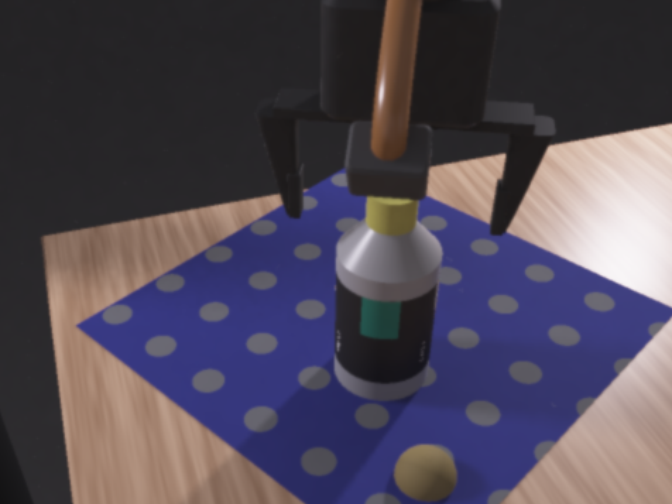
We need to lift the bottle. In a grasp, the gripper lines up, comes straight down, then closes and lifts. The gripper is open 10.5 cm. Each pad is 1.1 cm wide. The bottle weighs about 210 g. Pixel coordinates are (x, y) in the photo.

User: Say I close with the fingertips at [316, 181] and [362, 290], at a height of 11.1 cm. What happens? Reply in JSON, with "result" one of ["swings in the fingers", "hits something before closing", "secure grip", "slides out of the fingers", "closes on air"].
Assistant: {"result": "closes on air"}
